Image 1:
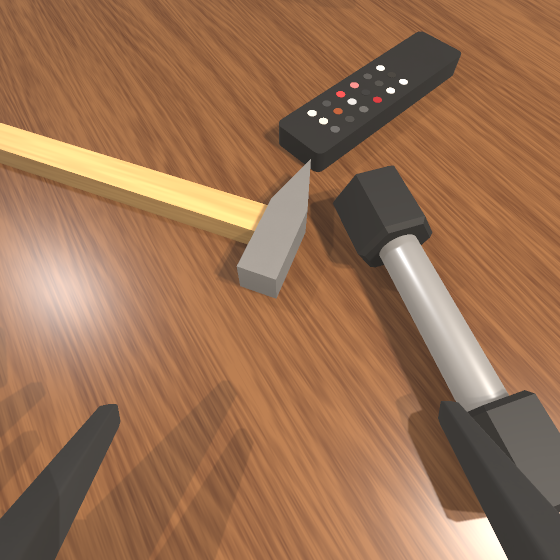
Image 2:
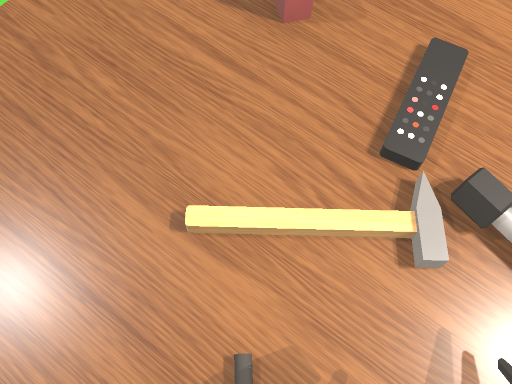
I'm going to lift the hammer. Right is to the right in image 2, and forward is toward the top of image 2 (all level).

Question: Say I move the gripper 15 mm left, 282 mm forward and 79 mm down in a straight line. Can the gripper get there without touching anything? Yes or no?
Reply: Yes
